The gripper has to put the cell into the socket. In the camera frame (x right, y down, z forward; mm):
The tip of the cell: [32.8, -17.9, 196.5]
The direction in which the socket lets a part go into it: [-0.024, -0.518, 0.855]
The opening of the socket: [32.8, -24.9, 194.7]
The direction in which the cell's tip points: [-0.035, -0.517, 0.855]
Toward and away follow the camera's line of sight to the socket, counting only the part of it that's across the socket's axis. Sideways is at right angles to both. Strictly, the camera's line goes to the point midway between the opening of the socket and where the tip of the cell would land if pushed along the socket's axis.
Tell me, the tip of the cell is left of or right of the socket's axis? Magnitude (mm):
left, 3.0 mm
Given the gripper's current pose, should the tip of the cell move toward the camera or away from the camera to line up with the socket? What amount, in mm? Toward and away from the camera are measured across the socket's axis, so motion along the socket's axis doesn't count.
toward, 6.3 mm
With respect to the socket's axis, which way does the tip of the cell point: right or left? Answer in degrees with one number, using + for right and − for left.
-1
